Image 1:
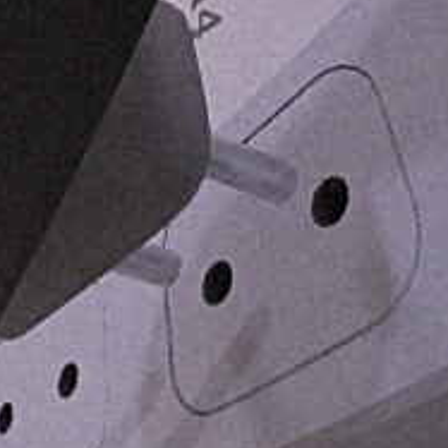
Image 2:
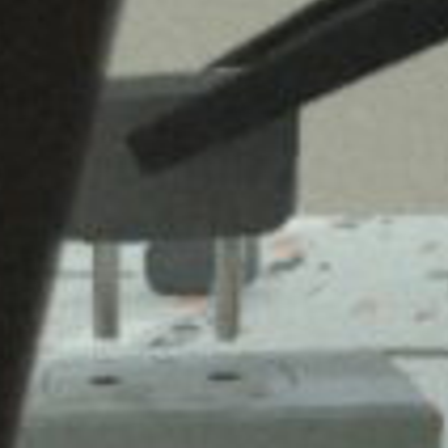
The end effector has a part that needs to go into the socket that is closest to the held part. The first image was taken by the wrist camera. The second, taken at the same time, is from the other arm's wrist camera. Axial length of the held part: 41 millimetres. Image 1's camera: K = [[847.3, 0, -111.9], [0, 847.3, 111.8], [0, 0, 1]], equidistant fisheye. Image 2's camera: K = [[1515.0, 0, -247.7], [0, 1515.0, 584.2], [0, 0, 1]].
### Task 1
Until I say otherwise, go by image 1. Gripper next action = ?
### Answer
It's lined up and straight, so push it straight in.
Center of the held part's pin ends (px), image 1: [226, 230]
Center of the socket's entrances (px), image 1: [270, 245]
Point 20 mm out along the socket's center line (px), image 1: [129, 197]
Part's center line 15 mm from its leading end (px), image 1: [114, 192]
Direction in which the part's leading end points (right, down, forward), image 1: [0.92, 0.32, 0.24]
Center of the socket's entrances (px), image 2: [165, 378]
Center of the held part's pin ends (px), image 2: [166, 336]
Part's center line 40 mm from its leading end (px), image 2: [171, 78]
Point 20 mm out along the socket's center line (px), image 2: [166, 255]
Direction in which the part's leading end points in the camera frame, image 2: [0.07, 0.94, 0.33]
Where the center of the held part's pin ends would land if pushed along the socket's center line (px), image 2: [165, 378]
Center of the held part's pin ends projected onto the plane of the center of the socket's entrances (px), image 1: [271, 246]
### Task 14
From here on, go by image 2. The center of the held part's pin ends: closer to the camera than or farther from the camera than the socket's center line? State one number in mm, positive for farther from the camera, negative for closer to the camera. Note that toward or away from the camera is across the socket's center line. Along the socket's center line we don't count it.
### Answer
0
